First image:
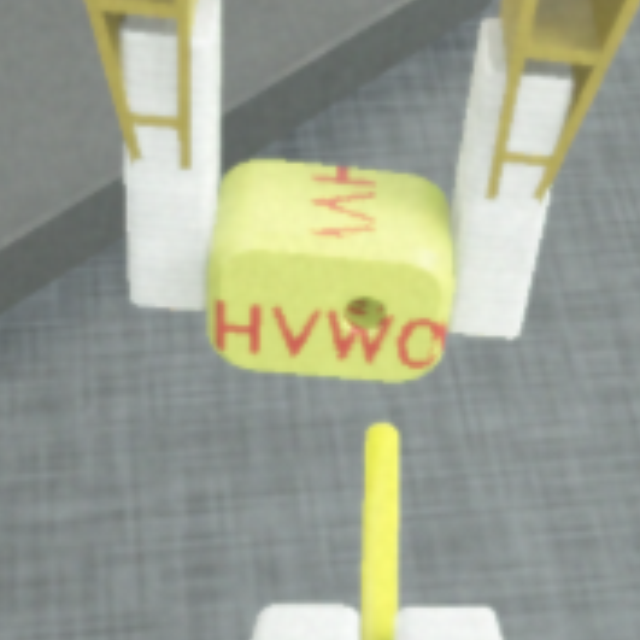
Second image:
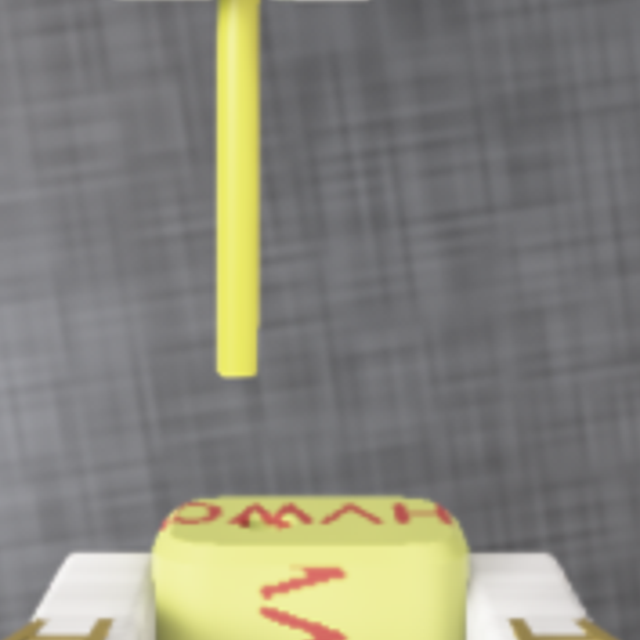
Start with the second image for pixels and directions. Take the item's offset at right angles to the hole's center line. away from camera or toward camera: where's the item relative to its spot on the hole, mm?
away from camera, 8 mm
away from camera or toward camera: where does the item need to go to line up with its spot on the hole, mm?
toward camera, 8 mm
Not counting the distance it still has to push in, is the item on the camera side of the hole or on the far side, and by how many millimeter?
On the far side, 8 mm.
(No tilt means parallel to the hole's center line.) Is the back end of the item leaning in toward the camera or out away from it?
toward
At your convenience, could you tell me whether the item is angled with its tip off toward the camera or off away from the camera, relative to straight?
Away
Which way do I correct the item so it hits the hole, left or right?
right
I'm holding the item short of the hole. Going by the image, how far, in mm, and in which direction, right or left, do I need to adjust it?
3 mm, right
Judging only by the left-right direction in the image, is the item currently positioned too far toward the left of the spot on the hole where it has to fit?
Yes
